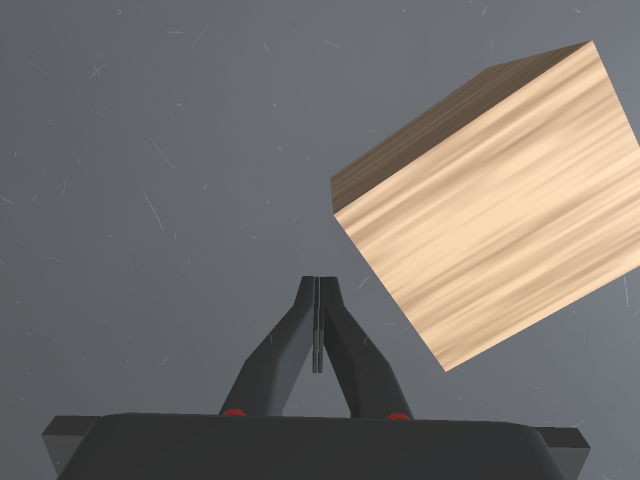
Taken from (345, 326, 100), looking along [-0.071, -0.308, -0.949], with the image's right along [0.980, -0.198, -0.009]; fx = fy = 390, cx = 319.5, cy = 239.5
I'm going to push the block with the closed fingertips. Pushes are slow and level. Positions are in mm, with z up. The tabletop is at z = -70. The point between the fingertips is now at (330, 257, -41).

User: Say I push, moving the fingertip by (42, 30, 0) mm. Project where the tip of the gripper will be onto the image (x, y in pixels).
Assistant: (414, 204)

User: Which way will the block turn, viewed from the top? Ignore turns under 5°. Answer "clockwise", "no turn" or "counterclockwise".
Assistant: clockwise
